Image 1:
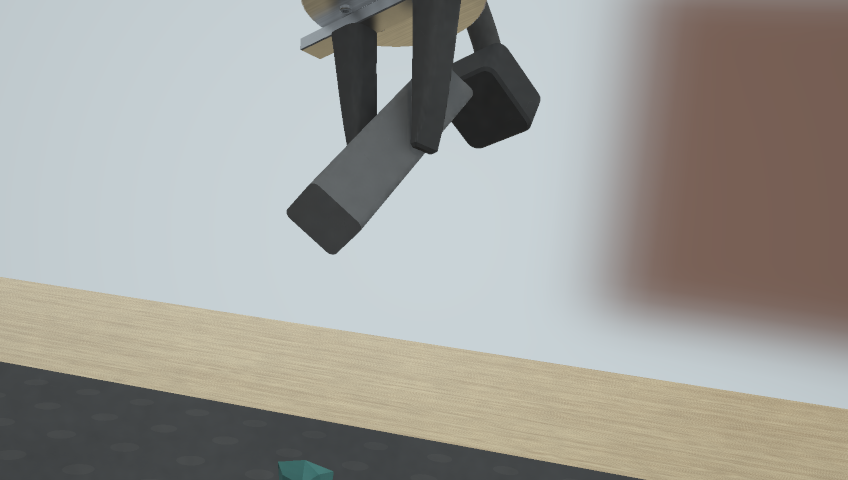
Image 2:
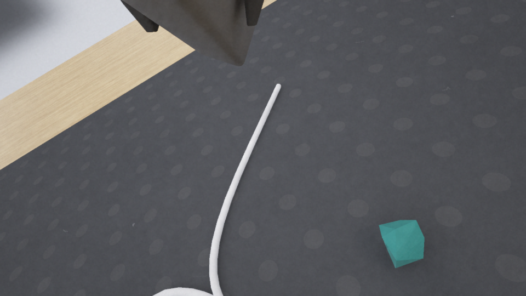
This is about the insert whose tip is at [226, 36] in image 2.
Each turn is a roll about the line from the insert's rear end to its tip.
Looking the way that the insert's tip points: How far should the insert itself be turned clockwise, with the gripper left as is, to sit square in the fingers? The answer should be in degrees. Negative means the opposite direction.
-21
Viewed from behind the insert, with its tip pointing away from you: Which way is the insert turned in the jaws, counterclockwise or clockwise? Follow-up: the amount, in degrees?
21° clockwise
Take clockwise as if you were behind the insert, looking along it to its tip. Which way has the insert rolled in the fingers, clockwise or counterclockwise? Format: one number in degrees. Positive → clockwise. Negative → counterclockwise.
+21
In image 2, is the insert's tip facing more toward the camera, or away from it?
Away
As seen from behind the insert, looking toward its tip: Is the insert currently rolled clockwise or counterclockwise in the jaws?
Clockwise
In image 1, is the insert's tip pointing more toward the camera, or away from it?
Toward
